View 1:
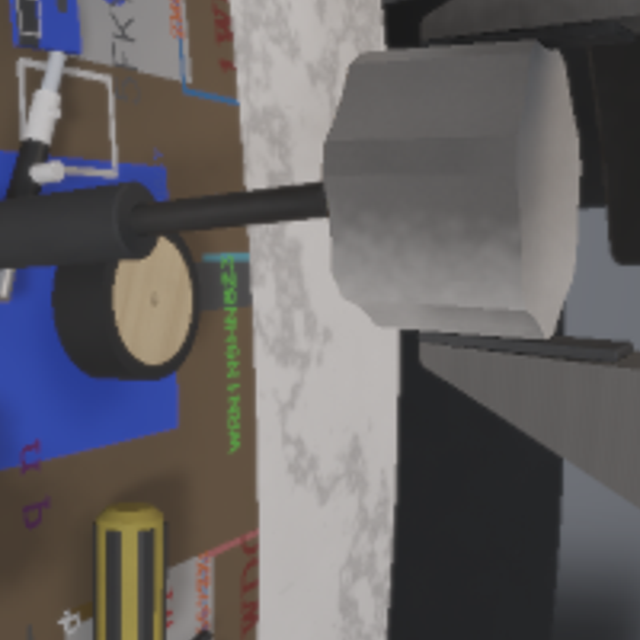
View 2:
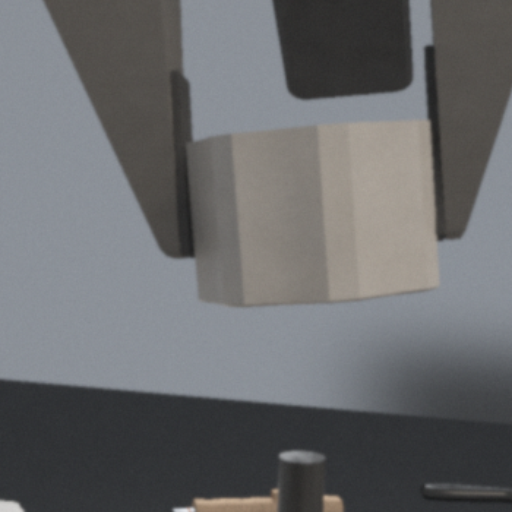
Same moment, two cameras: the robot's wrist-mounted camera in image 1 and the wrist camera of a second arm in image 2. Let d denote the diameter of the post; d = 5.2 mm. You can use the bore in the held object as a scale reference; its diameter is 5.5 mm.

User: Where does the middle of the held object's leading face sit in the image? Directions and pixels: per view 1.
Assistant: (381, 187)
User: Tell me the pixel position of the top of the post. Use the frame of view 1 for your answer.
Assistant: (327, 199)
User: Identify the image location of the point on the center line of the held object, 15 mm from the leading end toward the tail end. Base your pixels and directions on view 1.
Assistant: (507, 187)
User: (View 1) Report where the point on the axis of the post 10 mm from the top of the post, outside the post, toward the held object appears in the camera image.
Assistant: (392, 191)
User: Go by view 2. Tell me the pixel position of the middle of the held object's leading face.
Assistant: (320, 292)
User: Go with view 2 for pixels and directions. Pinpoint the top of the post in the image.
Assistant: (302, 456)
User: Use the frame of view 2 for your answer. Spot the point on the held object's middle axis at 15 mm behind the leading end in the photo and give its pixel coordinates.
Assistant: (312, 174)
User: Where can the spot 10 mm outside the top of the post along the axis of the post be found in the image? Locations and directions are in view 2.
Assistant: (305, 369)
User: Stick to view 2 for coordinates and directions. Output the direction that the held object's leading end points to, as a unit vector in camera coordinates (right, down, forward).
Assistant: [0.08, 0.99, 0.11]
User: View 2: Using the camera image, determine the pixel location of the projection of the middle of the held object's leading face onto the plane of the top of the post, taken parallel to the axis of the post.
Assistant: (315, 420)
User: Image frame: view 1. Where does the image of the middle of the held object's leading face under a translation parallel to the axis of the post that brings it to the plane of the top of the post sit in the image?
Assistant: (256, 202)
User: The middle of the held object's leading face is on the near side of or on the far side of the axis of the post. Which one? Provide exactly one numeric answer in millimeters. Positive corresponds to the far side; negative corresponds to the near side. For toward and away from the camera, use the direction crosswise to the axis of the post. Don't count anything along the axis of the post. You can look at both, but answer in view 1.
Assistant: -20
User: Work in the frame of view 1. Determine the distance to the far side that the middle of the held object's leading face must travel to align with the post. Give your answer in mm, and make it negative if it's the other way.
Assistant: 20
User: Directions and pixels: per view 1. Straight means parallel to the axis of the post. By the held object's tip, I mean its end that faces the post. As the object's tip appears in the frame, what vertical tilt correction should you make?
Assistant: Tip tilted down
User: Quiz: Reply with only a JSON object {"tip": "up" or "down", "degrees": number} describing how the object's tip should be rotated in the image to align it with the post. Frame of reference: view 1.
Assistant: {"tip": "down", "degrees": 6}
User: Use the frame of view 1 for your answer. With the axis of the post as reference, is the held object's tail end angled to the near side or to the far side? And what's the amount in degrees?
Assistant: 1° to the near side
